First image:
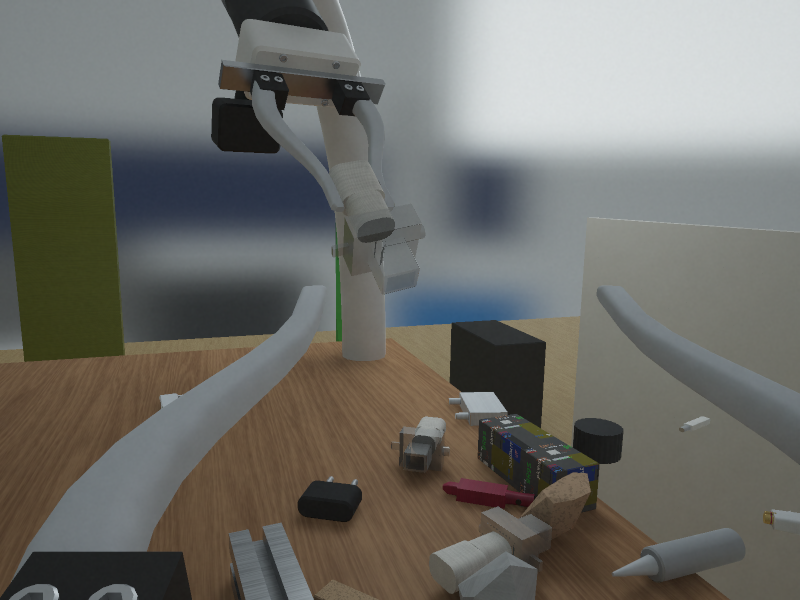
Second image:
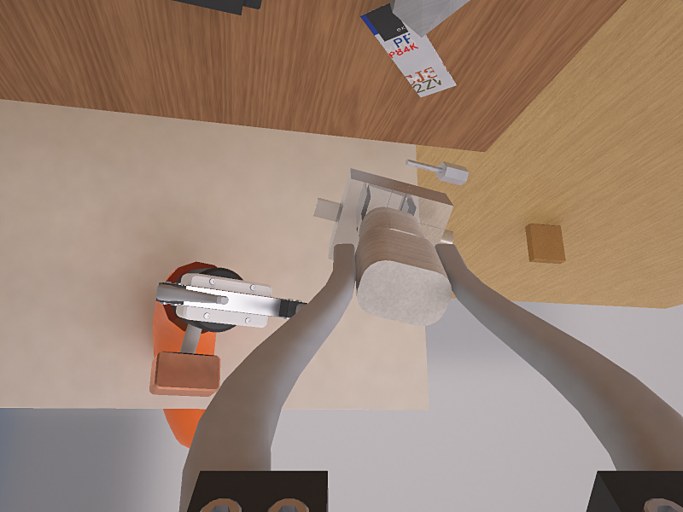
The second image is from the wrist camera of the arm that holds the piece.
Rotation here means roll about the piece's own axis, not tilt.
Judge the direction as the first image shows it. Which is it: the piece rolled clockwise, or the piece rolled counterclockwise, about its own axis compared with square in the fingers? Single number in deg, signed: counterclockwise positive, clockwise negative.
15
